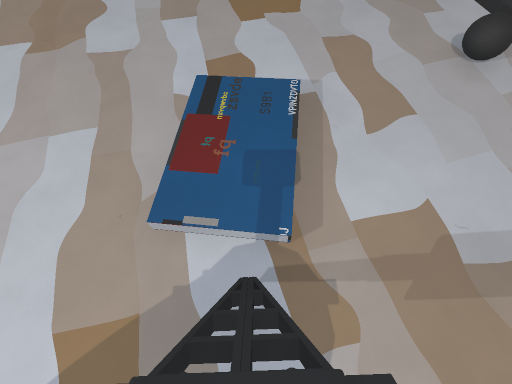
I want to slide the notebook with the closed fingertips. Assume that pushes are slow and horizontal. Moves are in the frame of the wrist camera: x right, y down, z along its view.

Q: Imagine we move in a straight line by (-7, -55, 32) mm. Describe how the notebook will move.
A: It slides along with almost no turn.
